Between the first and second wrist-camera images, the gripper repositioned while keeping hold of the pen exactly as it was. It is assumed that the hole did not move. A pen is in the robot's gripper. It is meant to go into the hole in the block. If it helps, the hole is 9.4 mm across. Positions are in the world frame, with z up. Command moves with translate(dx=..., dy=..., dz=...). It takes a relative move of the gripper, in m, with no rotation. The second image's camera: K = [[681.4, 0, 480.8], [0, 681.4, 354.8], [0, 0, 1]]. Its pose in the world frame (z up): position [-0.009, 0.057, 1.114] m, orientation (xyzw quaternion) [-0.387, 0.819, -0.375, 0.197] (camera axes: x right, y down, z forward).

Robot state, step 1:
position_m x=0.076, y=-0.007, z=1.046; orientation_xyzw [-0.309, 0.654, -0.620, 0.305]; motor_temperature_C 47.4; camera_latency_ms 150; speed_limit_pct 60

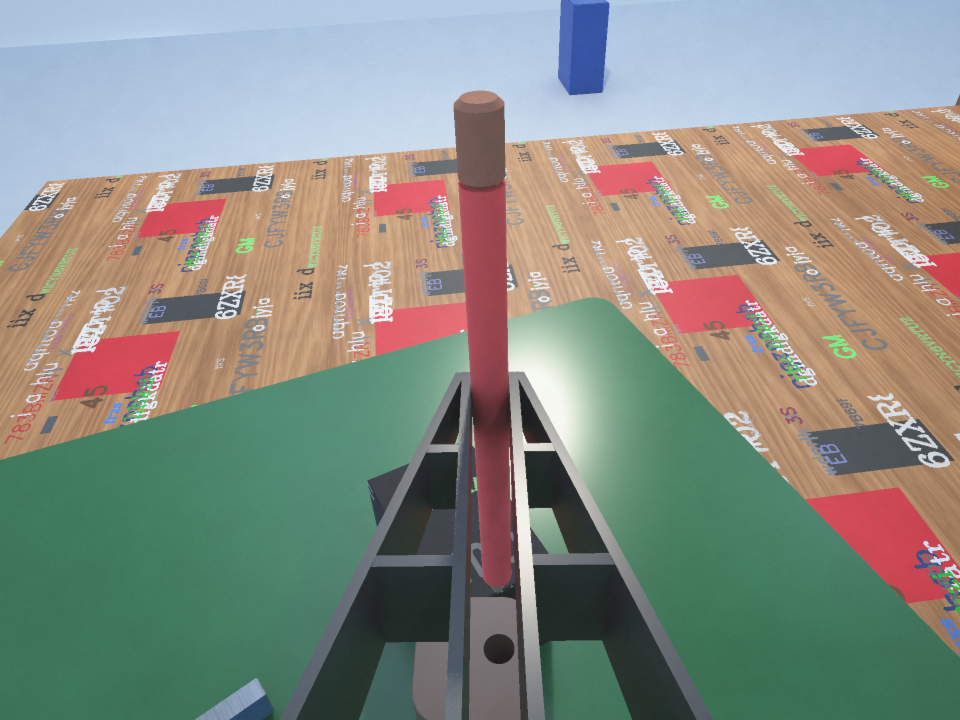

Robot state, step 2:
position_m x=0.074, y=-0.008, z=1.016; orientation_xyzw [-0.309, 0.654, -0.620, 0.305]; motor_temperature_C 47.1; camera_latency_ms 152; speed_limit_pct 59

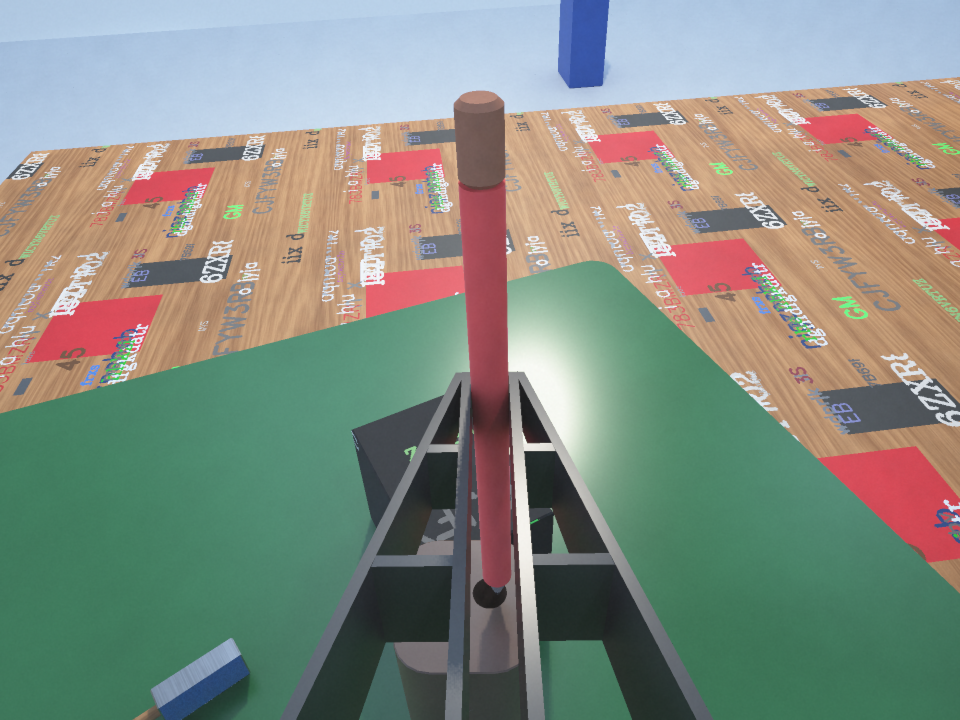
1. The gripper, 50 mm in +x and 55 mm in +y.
translate(dx=0.050, dy=0.055, dz=0.000)

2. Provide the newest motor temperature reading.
47.1 C
